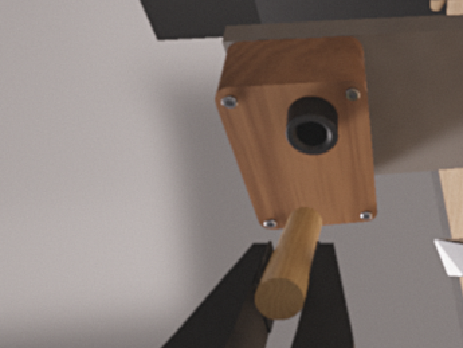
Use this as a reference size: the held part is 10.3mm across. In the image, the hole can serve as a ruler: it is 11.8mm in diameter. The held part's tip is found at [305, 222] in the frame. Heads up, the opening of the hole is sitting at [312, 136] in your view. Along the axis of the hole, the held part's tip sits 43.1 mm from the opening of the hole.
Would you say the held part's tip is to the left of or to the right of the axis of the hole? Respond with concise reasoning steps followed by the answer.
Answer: Tip at [305, 222], hole at [312, 136]
Gap along the axis ≈ 43.1 mm
Pushed straight in, it lands at [308, 136]
Its miss has a component of 3.3 px to the left
Scale that way ≈ 2.76 px/mm
Offset = 3.3 / 2.76 = 1.2 mm
Answer: Left
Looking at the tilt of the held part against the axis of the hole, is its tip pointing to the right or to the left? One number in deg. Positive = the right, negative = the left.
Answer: 5
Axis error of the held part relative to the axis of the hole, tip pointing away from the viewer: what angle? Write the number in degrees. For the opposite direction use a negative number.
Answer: 29
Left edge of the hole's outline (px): [295, 134]
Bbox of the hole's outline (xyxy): [295, 123, 328, 148]
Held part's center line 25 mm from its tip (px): [295, 252]
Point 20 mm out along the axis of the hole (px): [310, 172]
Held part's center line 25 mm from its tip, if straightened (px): [302, 288]
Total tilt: 30 deg
